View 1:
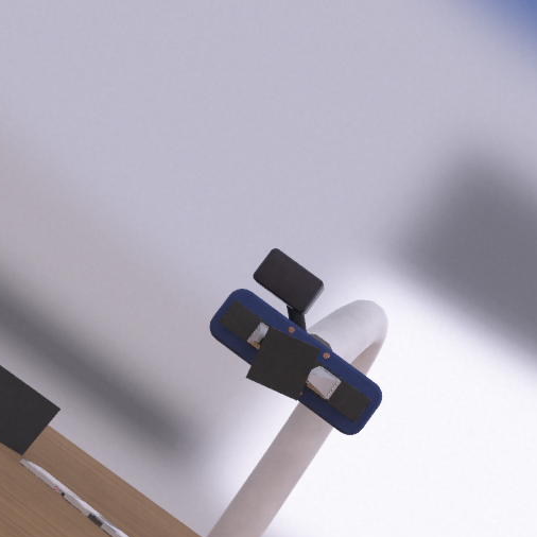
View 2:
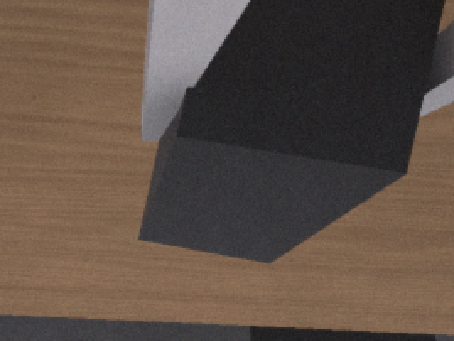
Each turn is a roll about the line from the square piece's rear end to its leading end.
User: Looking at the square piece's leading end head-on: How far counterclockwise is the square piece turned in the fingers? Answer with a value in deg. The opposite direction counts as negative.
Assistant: 11.9
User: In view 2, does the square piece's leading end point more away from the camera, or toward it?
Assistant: away
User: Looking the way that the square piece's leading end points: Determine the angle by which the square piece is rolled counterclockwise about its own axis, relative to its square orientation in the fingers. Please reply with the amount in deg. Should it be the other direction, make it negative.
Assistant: -11.9
